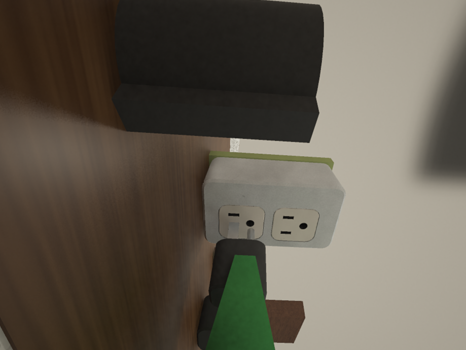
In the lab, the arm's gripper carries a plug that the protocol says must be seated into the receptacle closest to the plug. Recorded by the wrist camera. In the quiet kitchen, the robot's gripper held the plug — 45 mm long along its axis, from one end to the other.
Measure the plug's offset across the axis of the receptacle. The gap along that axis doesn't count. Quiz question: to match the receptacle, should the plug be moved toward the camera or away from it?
Toward it
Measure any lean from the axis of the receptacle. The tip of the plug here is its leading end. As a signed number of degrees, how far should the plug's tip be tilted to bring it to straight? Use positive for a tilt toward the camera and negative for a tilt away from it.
-11°
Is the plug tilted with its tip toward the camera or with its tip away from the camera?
It's tilted 11° with its tip toward the camera.
